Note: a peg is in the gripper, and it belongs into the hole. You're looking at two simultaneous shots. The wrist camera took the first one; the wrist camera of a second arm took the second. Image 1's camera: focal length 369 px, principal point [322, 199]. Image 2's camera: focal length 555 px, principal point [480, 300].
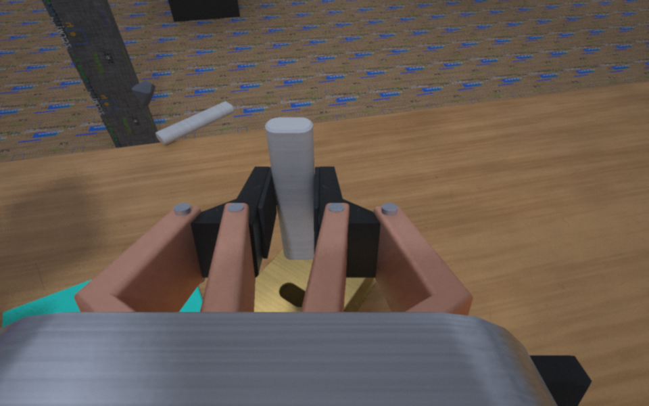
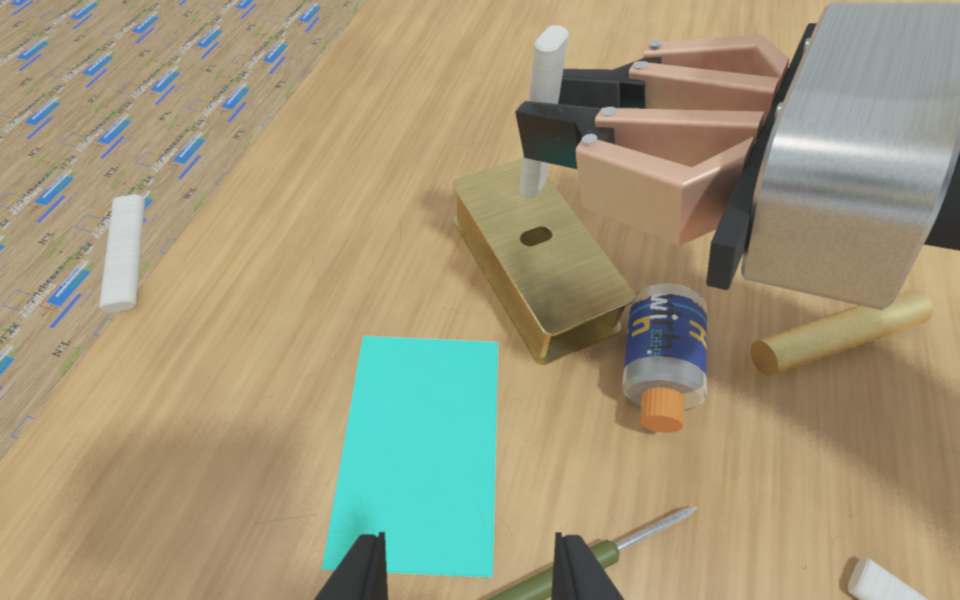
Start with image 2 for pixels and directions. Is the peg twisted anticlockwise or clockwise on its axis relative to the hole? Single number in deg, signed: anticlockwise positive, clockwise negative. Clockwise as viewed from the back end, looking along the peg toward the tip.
35

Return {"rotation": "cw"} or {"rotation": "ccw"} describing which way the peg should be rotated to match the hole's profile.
{"rotation": "cw"}

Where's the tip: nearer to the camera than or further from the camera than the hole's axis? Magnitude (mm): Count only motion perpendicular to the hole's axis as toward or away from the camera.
Further, 6 mm

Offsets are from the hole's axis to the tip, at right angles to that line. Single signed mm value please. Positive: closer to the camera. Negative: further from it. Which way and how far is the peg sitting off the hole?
-6

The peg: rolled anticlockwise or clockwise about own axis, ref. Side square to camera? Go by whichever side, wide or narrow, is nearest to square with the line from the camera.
Clockwise

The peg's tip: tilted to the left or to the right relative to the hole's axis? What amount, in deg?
Right, 1 deg

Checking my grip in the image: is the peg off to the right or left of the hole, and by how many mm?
Left, 5 mm
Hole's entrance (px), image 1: [294, 294]
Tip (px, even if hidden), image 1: [300, 253]
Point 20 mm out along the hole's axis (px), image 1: [291, 271]
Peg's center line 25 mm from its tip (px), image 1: [297, 216]
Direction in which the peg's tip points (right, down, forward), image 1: [0.01, 0.70, 0.72]
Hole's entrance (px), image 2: [536, 236]
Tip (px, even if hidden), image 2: [532, 187]
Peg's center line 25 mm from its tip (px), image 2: [538, 142]
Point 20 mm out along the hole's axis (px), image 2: [541, 206]
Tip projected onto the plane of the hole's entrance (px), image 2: [527, 224]
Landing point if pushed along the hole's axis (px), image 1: [302, 282]

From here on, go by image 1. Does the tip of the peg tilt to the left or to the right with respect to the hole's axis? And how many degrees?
Right, 1 deg

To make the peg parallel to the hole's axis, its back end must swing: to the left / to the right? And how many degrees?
Right, 1 deg
